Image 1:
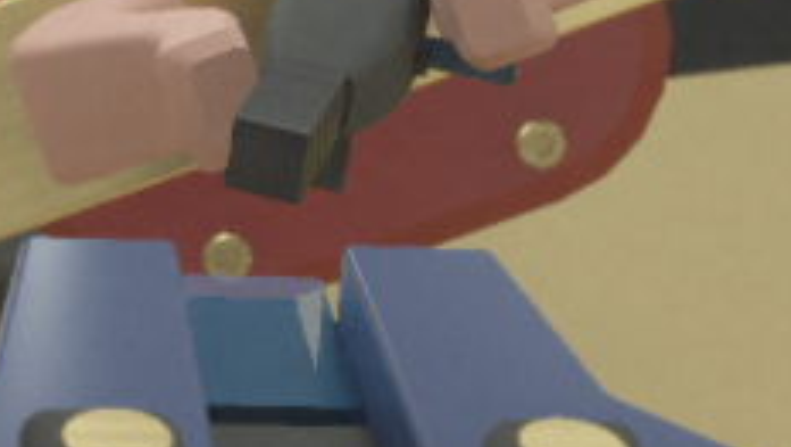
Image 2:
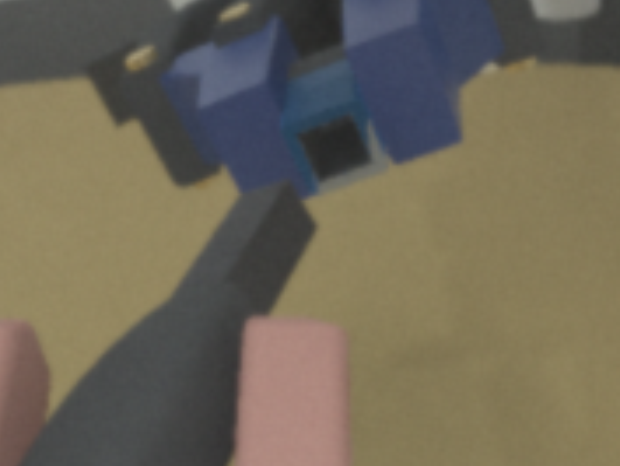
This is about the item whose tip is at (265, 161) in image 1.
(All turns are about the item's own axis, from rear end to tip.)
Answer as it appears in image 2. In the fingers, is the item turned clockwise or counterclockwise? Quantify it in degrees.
29.6° counterclockwise
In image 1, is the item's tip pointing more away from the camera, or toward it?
toward
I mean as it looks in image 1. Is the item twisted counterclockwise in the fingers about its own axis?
no
